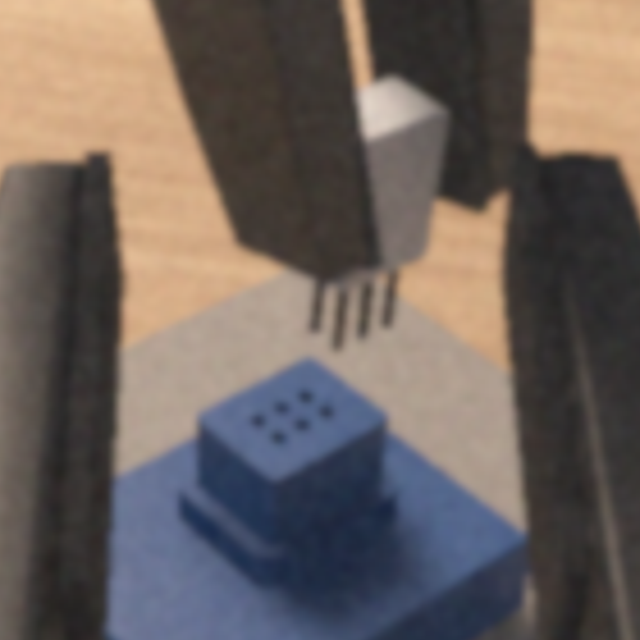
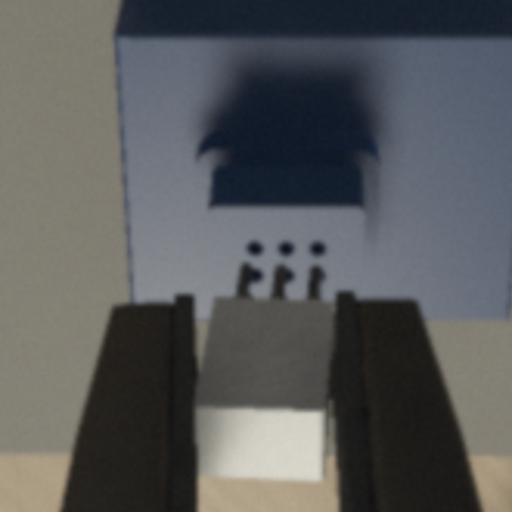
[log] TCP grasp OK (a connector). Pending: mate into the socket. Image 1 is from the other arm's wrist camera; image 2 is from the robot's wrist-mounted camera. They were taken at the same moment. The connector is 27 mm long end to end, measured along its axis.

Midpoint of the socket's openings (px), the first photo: [292, 416]
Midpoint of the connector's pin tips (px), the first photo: [350, 327]
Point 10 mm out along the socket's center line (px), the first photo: [296, 346]
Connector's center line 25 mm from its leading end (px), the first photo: [376, 124]
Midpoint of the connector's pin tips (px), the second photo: [281, 284]
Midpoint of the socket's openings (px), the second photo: [286, 262]
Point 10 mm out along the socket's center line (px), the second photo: [285, 310]
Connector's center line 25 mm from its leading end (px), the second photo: [261, 431]
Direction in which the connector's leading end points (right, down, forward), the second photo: [0.08, -0.56, 0.82]
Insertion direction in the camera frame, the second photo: [0.02, -0.57, 0.82]
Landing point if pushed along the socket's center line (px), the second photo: [283, 200]
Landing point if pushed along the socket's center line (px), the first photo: [341, 452]
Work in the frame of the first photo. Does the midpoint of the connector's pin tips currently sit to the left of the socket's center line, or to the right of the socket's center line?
Right
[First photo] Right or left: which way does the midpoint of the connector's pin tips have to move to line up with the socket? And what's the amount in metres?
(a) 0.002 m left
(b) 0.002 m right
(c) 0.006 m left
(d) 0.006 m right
c
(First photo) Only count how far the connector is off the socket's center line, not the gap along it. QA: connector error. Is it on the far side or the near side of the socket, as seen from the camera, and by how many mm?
Near side, 6 mm
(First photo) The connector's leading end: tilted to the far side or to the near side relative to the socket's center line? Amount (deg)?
Near side, 2.1°
